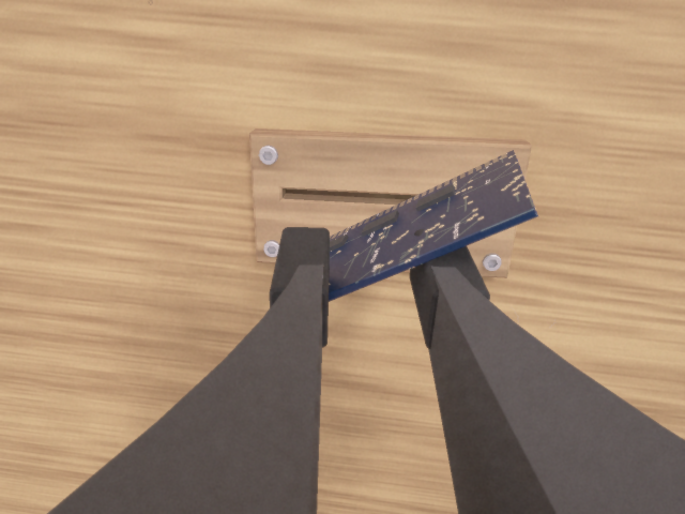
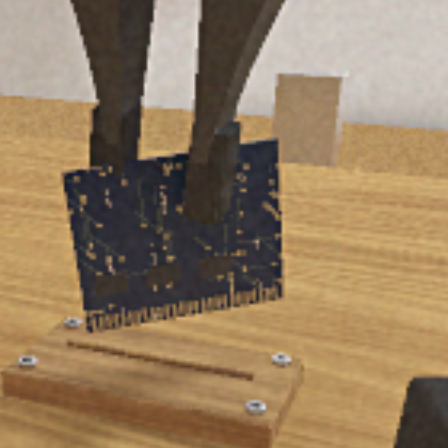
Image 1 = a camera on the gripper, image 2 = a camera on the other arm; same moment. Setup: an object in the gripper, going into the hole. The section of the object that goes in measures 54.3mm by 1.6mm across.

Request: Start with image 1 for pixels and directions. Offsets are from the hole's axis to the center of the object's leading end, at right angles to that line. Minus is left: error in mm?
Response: 7.7 mm

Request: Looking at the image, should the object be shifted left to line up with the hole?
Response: Yes

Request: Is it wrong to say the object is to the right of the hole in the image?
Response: No

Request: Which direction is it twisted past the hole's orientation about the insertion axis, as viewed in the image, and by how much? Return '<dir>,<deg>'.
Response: counterclockwise,32

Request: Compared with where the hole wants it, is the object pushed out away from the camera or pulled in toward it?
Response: Pulled in

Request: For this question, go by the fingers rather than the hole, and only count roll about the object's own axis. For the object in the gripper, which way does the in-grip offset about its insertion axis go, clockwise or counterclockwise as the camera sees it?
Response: counterclockwise

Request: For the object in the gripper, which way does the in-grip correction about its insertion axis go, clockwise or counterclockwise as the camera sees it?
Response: clockwise

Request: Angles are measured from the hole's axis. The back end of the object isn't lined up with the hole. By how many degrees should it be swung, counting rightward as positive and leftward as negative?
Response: +8°

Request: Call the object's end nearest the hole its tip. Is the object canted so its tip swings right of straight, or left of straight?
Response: Right
